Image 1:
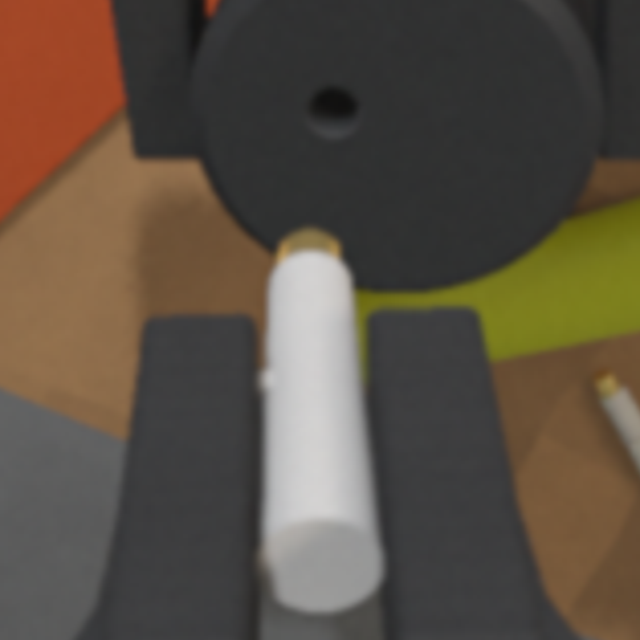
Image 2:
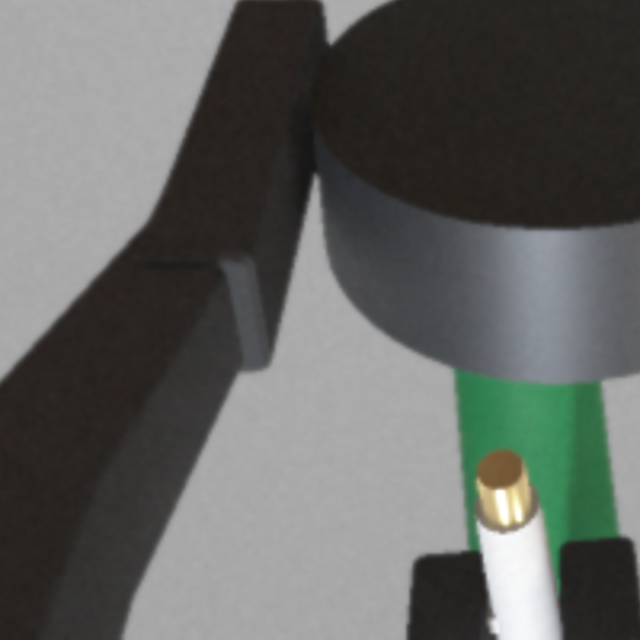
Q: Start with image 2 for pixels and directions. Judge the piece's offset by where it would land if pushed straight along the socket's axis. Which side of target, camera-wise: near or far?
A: Near.
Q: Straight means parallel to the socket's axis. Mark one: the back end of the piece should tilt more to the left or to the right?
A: left
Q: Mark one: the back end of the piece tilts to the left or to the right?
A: right
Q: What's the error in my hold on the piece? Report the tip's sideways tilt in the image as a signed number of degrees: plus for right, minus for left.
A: -6°
